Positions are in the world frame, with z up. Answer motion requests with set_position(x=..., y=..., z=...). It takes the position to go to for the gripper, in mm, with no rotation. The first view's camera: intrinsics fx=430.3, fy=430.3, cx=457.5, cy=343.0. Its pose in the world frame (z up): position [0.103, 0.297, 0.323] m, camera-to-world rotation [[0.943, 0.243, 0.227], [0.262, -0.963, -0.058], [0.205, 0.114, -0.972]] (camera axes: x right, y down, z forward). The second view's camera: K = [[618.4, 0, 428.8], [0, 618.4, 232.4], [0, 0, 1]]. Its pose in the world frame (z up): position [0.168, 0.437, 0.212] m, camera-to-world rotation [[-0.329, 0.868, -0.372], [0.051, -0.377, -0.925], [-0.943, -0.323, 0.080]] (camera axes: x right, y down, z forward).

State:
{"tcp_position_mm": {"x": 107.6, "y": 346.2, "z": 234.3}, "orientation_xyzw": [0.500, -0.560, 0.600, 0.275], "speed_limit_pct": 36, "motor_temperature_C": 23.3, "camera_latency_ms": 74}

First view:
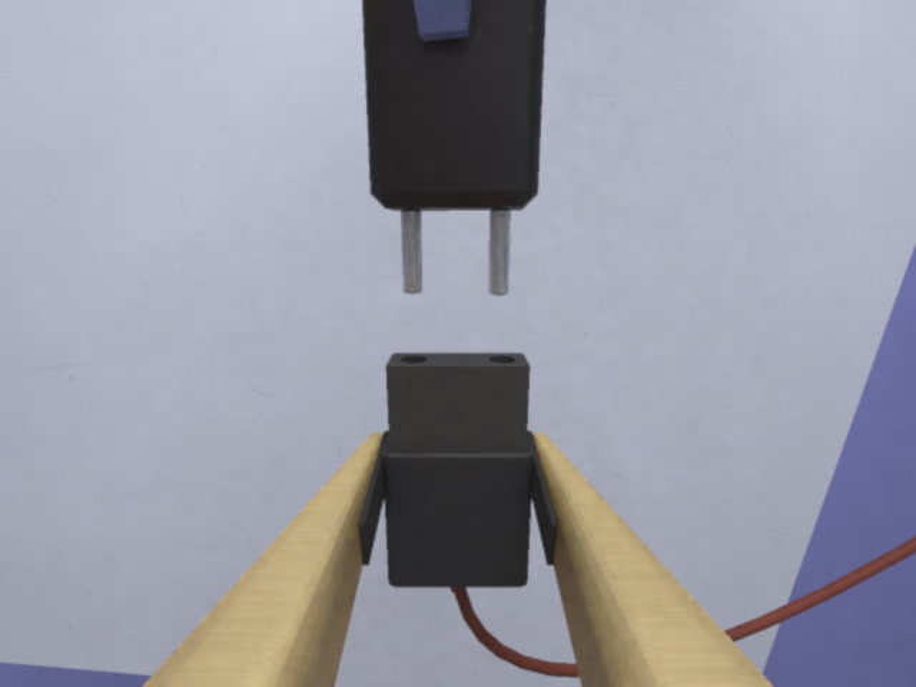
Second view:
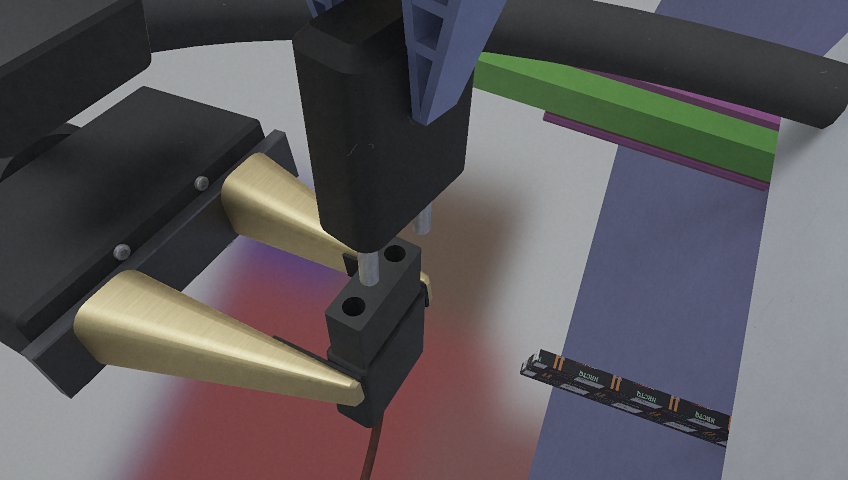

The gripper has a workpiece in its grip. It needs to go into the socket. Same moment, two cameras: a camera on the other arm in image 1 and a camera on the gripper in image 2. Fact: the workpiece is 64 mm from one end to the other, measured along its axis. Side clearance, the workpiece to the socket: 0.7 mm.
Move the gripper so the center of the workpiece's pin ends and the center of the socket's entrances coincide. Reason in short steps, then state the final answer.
Now at {"x": 107.6, "y": 346.2, "z": 234.3}
Move by {"x": 3.5, "y": -13.6, "z": 4.3}
x: 107.6 + 3.5 = 111.1
y: 346.2 - 13.6 = 332.6
z: 234.3 + 4.3 = 238.6
=> set_position(x=111.1, y=332.6, z=238.6)
